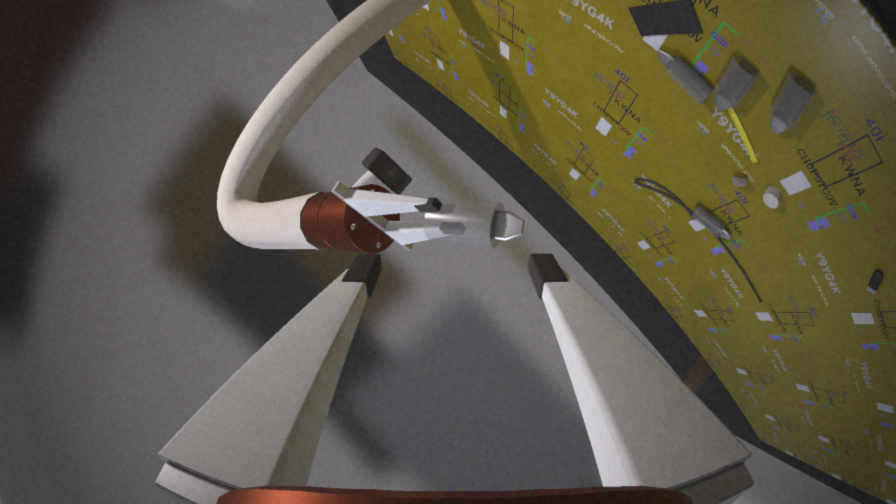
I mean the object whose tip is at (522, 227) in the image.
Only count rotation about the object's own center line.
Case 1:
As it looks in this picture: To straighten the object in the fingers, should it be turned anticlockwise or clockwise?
Clockwise
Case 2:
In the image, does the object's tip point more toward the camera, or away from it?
Toward
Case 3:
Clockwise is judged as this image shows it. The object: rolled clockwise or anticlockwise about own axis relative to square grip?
Anticlockwise
